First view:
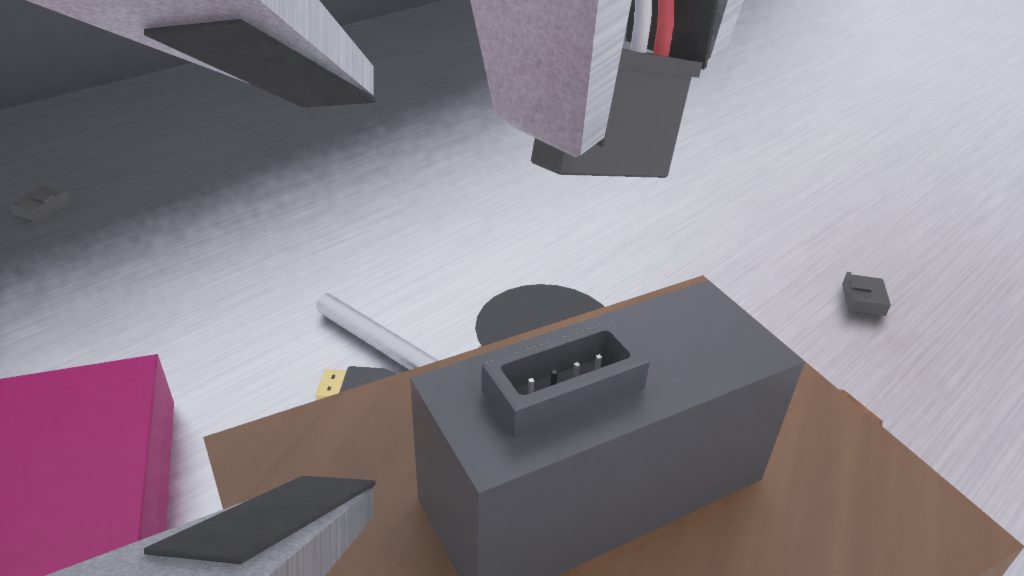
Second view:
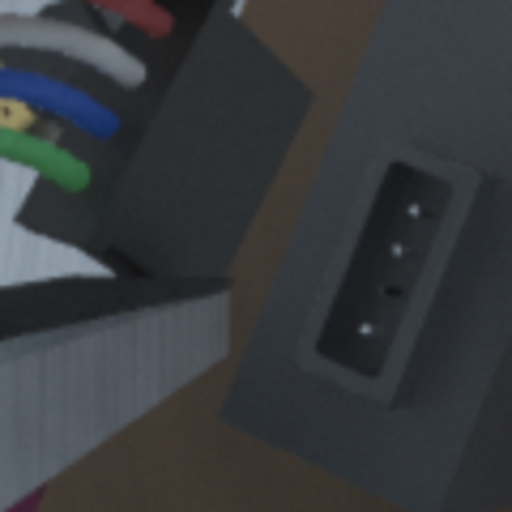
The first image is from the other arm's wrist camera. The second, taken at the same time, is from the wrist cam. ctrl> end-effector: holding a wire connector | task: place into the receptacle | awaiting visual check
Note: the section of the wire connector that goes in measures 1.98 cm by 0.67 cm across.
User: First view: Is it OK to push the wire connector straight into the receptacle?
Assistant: Not yet. Tilt the wire connector's tail end 5 deg to the left and 19 deg nearer to the camera, pivoting on its leading end. Turn it 5 deg clockwise, as seen from its tail end. Move the wire connector 1.9 mm to the left and 3.2 mm nearer to the camera. Then push it straight in.
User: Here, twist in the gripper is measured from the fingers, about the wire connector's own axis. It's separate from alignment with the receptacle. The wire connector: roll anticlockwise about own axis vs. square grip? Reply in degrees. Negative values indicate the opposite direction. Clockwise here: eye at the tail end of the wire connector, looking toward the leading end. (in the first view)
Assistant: -14
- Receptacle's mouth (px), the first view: (566, 361)
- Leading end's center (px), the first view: (601, 170)
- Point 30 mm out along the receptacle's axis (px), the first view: (583, 197)
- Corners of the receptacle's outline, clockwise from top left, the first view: (498, 366), (607, 329), (633, 356), (520, 396)
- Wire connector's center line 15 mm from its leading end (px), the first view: (624, 56)
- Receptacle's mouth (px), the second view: (384, 268)
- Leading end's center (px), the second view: (232, 194)
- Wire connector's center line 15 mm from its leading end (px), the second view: (126, 106)
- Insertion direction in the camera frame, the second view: [0.30, 0.15, 0.94]
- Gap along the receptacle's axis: 32.6 mm
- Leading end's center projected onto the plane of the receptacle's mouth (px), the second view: (384, 231)
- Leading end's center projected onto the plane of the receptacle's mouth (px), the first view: (579, 349)
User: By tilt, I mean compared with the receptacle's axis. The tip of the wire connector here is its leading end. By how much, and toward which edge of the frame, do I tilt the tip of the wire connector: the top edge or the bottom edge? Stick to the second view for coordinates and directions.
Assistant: 17° toward the top edge
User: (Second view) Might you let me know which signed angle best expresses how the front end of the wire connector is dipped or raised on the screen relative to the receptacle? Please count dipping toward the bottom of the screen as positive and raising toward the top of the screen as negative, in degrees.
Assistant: +17°
